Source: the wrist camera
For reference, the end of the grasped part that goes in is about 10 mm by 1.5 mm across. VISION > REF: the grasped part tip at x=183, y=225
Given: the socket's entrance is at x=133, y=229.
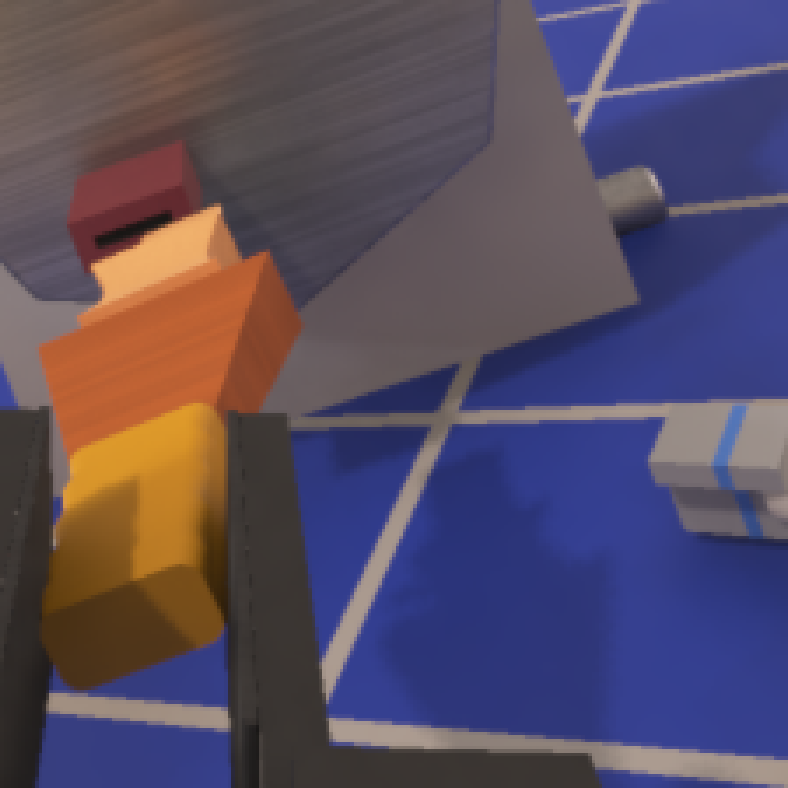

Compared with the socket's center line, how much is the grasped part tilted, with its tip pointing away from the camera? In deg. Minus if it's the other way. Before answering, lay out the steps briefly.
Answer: If it were straight, the grasped part would be seen about 22° from end-on
It's seen about 23° from end-on
Its tail end leans 23 - 22 = 1° further from the camera, so its tip points nearer to the camera
Final answer: -1

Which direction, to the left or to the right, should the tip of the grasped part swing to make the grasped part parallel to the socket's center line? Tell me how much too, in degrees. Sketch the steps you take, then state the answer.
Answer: Tip at x=183, y=225
50 mm back along its center line: x=151, y=471
If it were straight, that would be at x=180, y=463
The difference has a component of 29.0 px to the left
At about 12.14 px/mm, that's 29.0 / 12.14 = 2.4 mm
Its tail end leans asin(2.4 / 50) = 3° that way, so its tip points to the right
Final answer: left, 3°

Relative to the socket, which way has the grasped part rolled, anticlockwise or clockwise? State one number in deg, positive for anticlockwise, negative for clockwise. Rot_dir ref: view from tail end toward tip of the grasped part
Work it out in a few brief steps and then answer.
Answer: Across its tip, its midline runs from x=147, y=241 to x=219, y=210
Matched to the socket, that would run from x=146, y=238 to x=221, y=213
So it's rolled about 5° anticlockwise
Final answer: 5

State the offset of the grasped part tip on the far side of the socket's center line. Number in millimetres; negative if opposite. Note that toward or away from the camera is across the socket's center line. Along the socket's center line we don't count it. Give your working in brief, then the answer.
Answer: Tip at x=183, y=225, socket at x=133, y=229
Gap along the axis ≈ 7.4 mm
Pushed straight in, it lands at x=183, y=202
Its miss has a component of 30.9 px nearer to the camera
Scale that way ≈ 7.84 px/mm
Offset = 30.9 / 7.84 = 3.9 mm
Final answer: -3.9

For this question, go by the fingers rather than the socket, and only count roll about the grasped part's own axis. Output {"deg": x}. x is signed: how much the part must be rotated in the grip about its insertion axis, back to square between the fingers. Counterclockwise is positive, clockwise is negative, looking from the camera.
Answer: {"deg": -25}

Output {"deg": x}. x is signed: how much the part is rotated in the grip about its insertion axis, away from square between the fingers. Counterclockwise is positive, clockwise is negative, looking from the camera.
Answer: {"deg": 25}

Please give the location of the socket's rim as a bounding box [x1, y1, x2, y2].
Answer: [92, 209, 174, 249]
